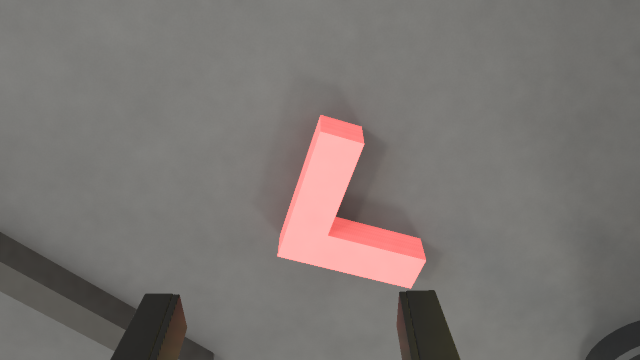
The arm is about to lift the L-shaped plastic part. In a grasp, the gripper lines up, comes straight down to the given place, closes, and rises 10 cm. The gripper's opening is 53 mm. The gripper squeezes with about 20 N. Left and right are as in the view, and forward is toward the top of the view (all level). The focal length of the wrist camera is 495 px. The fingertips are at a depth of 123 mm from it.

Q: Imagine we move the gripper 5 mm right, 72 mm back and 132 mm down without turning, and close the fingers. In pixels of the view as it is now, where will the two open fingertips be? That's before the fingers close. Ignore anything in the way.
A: (270, 226) and (366, 225)

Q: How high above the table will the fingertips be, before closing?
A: 13 mm

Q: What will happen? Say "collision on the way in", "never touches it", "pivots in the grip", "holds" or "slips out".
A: holds

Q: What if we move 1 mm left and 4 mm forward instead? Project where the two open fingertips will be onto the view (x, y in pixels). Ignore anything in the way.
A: (177, 297) and (394, 294)

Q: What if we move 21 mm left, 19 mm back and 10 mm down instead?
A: (128, 332) and (313, 330)

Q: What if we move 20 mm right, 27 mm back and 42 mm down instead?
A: (282, 276) and (434, 274)
